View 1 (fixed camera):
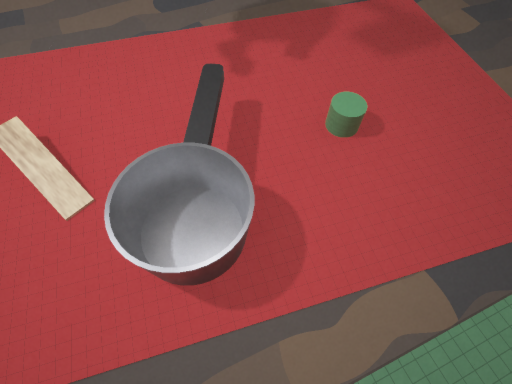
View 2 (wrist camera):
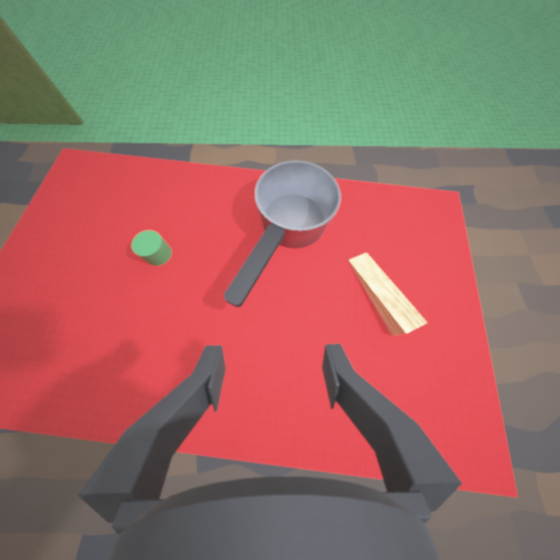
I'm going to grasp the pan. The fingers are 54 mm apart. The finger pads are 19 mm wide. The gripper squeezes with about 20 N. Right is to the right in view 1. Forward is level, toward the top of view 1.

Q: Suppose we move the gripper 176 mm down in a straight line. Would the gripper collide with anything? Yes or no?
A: Yes
